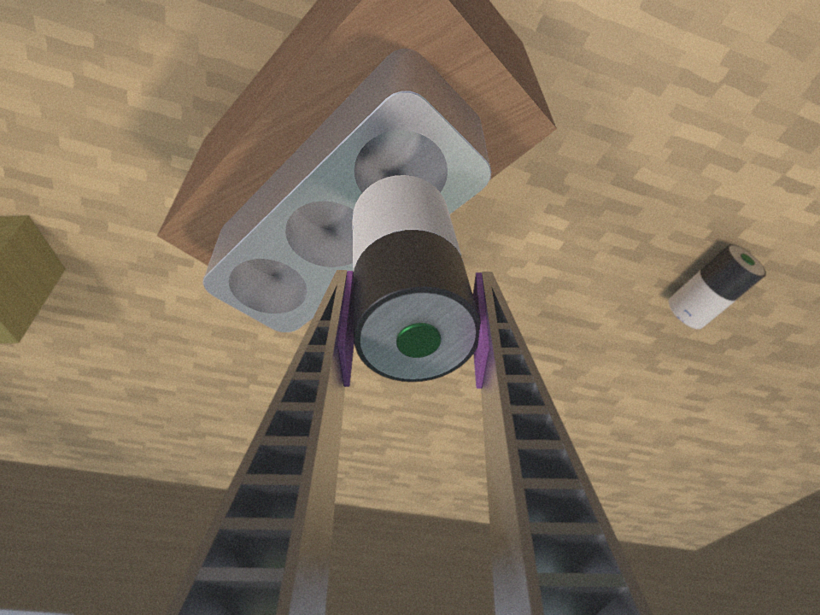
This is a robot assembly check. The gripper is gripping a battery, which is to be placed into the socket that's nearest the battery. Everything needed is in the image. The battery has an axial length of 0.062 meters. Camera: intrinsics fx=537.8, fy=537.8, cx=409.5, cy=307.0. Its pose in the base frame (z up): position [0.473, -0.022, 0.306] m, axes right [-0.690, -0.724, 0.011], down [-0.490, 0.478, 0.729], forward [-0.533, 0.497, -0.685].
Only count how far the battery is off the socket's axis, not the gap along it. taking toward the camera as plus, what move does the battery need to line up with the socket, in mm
+1.0 mm
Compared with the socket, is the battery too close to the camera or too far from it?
Too far
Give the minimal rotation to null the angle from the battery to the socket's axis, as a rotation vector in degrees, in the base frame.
[-8, -2, 0]
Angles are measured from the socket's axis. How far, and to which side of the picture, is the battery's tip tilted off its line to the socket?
4° to the left
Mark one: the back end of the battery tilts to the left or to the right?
right
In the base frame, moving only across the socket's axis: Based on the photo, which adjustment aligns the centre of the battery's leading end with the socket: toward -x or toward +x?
+x
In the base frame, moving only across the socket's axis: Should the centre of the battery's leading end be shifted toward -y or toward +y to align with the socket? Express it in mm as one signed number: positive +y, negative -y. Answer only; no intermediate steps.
-0.8
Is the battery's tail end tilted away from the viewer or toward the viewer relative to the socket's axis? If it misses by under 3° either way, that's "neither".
toward
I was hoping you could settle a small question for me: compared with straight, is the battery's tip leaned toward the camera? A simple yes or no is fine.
No
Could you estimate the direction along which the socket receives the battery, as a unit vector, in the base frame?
[0.00, 0.00, -1.00]
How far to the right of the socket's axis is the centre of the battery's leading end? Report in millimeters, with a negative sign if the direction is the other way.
-0.1
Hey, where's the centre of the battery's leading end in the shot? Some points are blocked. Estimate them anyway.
(400, 219)
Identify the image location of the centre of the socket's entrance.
(400, 173)
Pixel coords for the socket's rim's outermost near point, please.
(401, 130)
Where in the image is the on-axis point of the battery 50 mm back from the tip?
(414, 311)
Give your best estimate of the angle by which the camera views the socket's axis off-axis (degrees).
33°
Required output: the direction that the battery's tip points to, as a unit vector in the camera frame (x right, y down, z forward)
[-0.09, -0.63, 0.77]
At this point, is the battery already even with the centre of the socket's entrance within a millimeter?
no
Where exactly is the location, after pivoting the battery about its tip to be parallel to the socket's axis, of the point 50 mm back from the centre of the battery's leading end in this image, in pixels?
(400, 329)
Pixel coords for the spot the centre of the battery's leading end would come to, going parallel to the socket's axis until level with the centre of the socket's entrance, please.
(400, 175)
